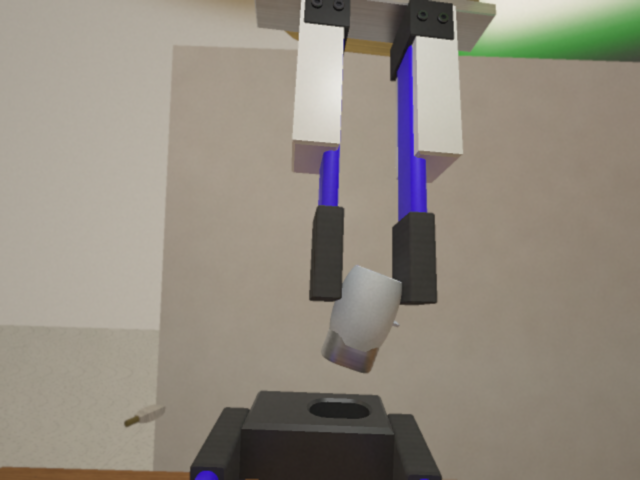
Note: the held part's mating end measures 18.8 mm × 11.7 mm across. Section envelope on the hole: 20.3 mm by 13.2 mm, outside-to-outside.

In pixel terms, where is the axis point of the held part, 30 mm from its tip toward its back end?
[375, 281]

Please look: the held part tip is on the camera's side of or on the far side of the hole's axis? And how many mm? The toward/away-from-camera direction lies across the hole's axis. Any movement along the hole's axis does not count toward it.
far side, 3.4 mm

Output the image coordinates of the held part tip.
[345, 362]

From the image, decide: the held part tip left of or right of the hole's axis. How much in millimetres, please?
right, 1.3 mm

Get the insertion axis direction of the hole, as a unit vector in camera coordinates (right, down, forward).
[-0.04, 1.00, -0.03]

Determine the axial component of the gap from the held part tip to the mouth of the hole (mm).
14.2 mm

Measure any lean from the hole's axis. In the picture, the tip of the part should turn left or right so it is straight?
right

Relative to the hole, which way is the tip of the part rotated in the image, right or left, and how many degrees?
Left, 19 degrees

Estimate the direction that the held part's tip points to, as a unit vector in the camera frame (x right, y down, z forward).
[-0.36, 0.93, -0.02]

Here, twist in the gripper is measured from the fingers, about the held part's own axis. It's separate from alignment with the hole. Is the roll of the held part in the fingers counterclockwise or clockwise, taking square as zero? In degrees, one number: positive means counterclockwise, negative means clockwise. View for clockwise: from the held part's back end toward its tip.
0

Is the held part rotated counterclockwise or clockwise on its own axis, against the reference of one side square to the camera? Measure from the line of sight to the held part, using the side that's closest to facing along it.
counterclockwise

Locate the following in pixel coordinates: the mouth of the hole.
[339, 407]

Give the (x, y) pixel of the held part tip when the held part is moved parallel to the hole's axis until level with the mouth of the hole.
[343, 403]

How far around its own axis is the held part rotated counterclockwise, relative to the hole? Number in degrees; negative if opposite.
+6
